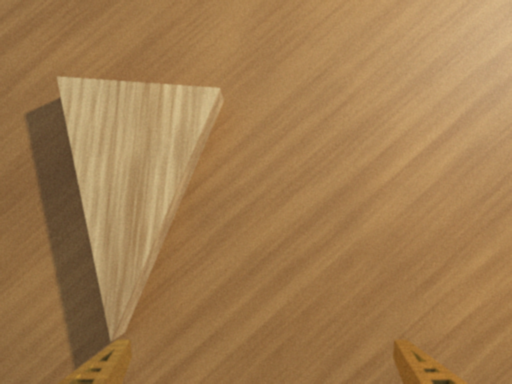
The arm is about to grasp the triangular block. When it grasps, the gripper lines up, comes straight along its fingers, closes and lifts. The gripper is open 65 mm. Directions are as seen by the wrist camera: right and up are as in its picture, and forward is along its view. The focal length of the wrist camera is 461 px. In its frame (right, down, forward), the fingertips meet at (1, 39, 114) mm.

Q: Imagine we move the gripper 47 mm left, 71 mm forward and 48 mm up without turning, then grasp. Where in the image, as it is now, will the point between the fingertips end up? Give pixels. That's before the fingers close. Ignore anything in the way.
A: (143, 168)

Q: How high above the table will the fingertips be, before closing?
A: 12 mm

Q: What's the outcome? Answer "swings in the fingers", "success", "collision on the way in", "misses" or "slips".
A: success

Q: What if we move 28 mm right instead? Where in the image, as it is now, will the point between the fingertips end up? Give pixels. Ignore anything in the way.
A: (374, 348)

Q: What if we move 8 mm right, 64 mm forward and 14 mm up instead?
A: (279, 256)

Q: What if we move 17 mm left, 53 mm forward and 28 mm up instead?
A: (214, 221)

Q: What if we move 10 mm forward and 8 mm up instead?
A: (261, 306)

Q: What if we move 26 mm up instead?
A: (261, 243)

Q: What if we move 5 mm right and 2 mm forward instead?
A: (282, 345)

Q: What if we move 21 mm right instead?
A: (347, 348)
